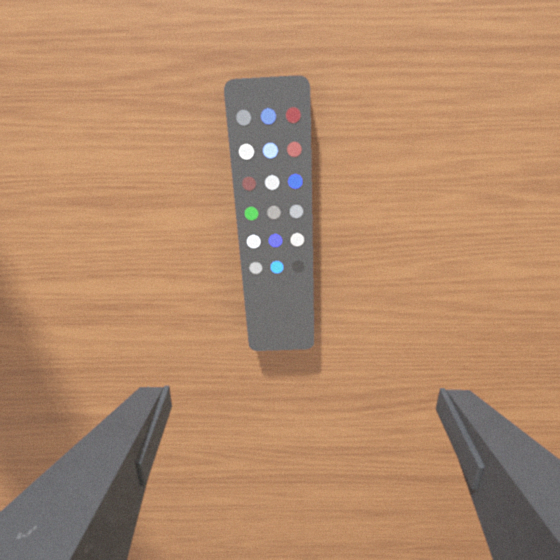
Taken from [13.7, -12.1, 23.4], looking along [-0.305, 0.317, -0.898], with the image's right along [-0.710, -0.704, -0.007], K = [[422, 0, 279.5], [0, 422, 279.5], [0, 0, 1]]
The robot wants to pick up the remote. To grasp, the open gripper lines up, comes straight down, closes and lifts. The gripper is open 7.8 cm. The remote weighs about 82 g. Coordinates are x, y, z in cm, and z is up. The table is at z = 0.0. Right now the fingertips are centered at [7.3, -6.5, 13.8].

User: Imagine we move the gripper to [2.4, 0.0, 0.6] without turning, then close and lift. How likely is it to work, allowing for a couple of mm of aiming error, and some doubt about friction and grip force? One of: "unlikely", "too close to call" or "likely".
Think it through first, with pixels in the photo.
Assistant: Open fingertips: [216, 353] and [335, 354]
Their height above the table: 0.6 cm
Way in: clear.
Between the pads: nothing. They close 0.5 cm to the side of it.
Answer: unlikely
